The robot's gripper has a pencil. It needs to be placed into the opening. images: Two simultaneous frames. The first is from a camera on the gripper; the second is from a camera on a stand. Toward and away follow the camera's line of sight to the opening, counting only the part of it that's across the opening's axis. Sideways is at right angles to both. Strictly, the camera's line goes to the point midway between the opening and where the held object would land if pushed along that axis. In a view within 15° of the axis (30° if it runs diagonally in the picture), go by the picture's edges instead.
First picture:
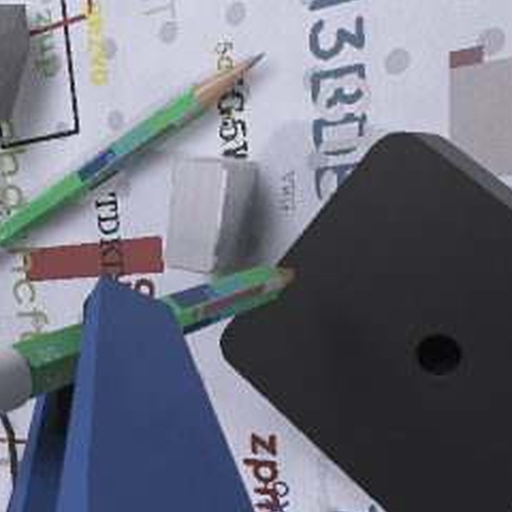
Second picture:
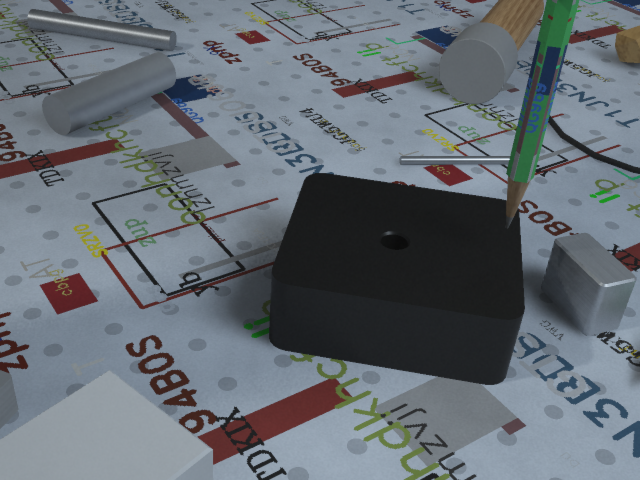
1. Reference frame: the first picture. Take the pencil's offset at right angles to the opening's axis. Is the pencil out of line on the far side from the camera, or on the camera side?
On the far side from the camera, 13.9 mm.
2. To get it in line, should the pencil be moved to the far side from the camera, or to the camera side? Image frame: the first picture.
To the camera side, 13.9 mm.
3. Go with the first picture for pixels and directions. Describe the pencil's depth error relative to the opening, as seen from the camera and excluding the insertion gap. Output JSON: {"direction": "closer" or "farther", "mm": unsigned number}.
{"direction": "farther", "mm": 13.9}
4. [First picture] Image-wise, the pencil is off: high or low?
High
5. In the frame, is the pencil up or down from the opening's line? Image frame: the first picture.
It's up from the line in the frame.
